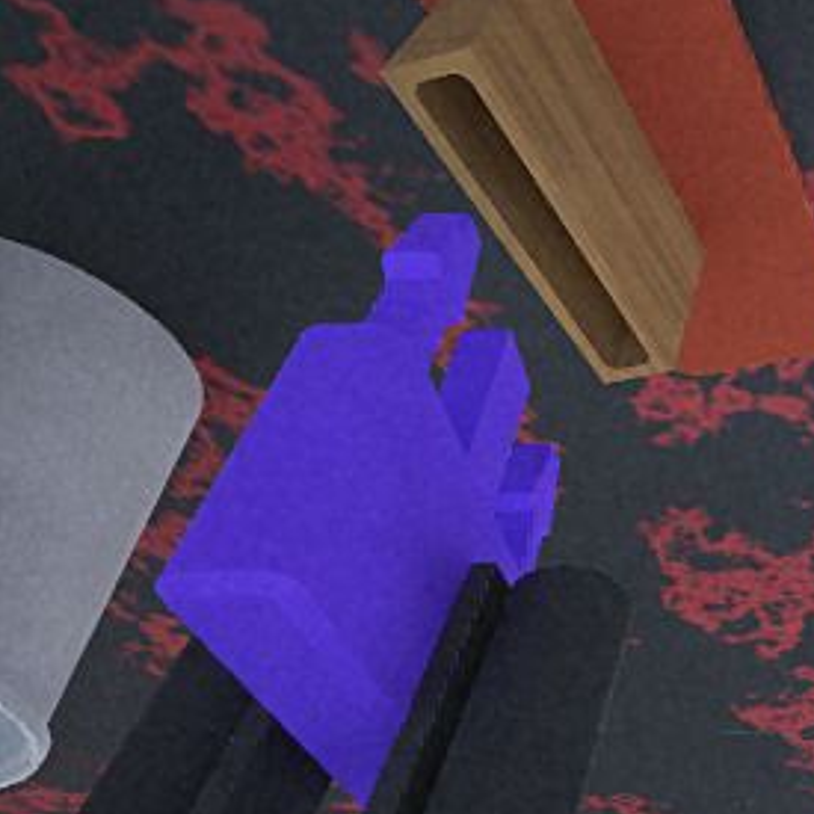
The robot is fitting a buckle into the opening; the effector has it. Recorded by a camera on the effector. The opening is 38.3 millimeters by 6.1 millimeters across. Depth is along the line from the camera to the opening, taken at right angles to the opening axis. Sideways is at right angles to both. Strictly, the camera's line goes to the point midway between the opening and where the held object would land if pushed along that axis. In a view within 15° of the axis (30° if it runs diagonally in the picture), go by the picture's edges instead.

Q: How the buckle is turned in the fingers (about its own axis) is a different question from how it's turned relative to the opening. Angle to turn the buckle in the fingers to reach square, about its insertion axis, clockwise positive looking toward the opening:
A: -3°
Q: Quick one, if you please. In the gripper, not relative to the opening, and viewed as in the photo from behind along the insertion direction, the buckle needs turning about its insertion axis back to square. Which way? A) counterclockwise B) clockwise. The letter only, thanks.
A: A
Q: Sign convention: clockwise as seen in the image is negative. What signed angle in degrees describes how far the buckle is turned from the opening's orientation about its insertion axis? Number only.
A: -17
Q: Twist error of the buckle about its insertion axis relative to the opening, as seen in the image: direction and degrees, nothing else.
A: clockwise 17°
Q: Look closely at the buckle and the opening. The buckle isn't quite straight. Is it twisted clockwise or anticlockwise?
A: clockwise
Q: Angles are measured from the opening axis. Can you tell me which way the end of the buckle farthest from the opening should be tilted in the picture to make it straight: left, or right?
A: Left
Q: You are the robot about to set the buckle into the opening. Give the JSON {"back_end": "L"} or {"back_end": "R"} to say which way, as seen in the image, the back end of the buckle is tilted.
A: {"back_end": "R"}
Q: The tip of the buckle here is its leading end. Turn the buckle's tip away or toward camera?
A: toward
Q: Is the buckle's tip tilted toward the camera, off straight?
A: No.
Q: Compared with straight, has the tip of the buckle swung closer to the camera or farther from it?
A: farther
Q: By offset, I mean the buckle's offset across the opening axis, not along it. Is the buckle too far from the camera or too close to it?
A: Too far from the camera, by 4.1 mm.
